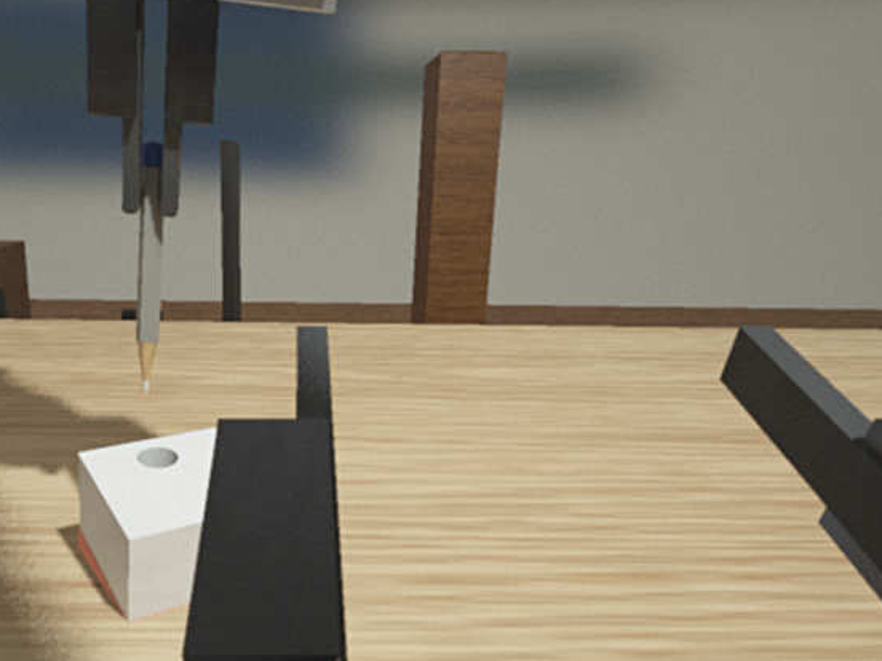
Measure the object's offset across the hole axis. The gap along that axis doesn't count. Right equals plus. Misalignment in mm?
-5.4 mm
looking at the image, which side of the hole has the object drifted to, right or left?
left
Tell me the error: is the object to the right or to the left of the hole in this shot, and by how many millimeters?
To the left, 5.4 millimeters
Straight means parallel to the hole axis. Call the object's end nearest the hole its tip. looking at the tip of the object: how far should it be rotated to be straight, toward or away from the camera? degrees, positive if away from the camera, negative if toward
+18°
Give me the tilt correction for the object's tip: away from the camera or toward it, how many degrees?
Away from the camera, 18°
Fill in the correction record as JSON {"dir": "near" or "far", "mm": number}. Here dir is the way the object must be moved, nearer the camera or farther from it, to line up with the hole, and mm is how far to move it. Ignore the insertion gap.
{"dir": "near", "mm": 3.8}
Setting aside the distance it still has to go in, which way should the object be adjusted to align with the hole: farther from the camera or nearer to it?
Nearer
